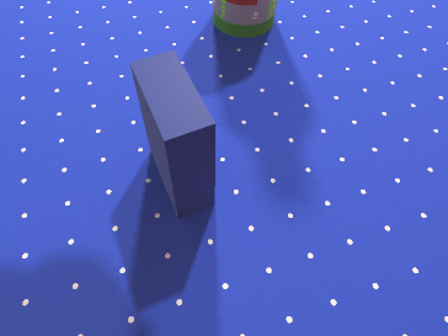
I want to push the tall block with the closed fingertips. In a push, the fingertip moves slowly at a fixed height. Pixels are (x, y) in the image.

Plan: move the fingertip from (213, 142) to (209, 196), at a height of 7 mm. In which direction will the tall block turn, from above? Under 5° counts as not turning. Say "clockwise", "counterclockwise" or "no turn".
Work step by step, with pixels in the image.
In the image, it goes mostly down.
The center of mass is at (176, 140). Projected to the push's height, it's at (180, 171).
The push's line passes right of the center of mass.
Pushing down, right of the center of mass, turns it clockwise.
Answer: clockwise
